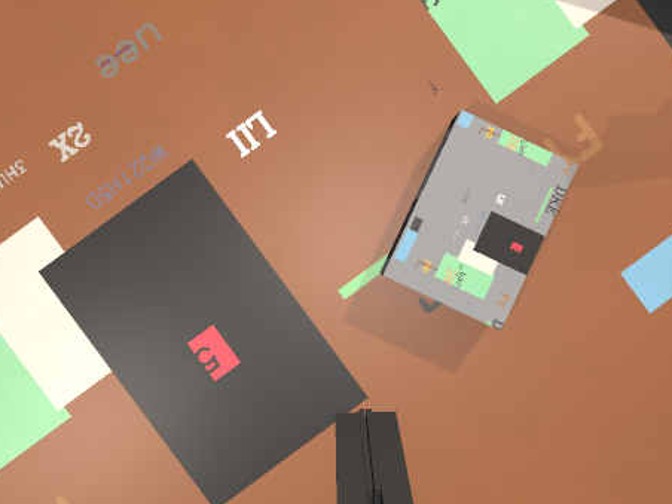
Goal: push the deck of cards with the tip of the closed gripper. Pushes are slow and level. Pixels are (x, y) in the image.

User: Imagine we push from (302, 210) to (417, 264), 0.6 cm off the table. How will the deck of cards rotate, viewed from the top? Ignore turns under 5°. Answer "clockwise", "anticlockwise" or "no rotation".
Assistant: anticlockwise

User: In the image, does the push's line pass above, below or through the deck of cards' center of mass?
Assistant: Below it

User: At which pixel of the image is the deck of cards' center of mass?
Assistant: (475, 221)
